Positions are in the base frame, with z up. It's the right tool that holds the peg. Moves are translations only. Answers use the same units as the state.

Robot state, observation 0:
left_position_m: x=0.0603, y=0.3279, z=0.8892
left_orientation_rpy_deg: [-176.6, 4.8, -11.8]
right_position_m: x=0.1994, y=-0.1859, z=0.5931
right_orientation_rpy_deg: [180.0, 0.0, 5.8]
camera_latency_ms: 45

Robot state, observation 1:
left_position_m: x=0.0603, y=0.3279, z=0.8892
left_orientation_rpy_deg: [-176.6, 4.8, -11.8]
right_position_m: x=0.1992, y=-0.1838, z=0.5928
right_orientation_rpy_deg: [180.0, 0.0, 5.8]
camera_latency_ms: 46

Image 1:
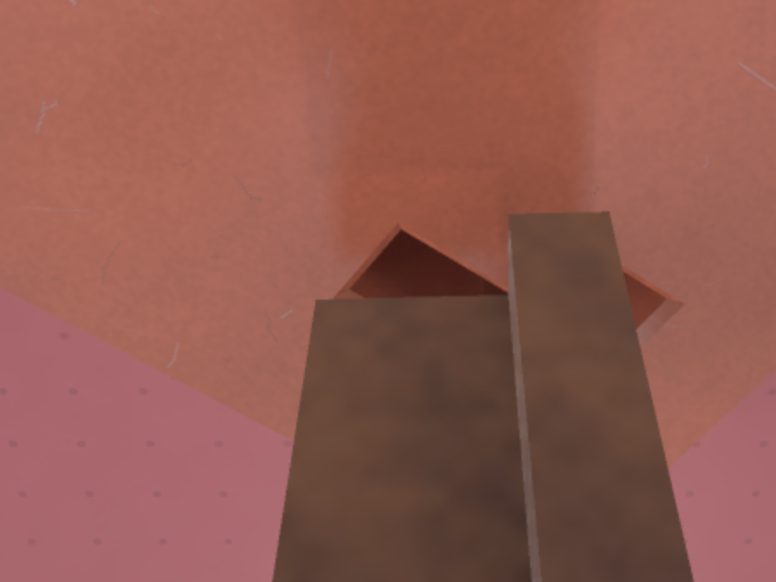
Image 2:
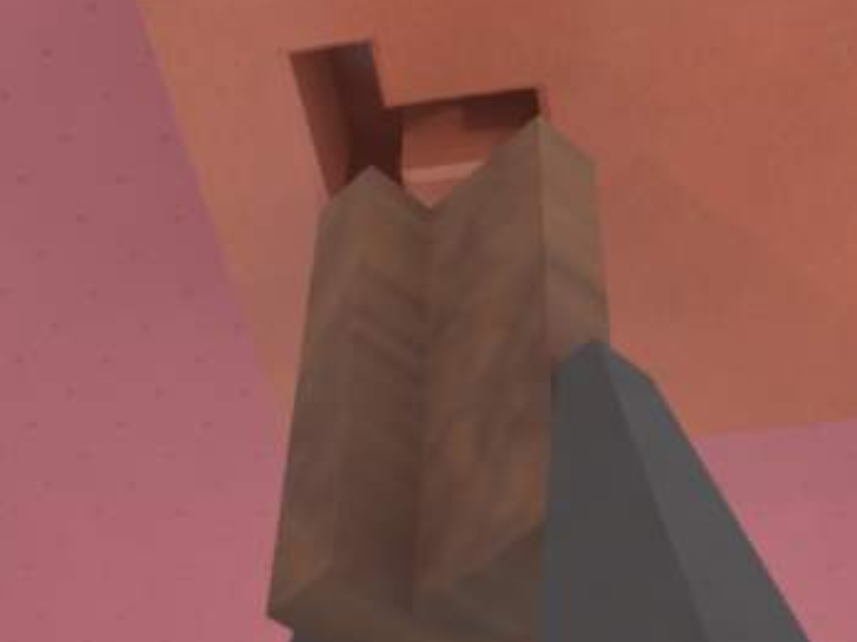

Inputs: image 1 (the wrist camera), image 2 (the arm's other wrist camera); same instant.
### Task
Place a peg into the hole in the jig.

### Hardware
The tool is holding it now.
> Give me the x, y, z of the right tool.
x=0.1992, y=-0.1838, z=0.5928
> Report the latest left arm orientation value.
[-176.6, 4.8, -11.8]
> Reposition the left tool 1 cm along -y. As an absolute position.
x=0.0603, y=0.3179, z=0.8892
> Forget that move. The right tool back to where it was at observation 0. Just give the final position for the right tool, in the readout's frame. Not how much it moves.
x=0.1994, y=-0.1859, z=0.5931
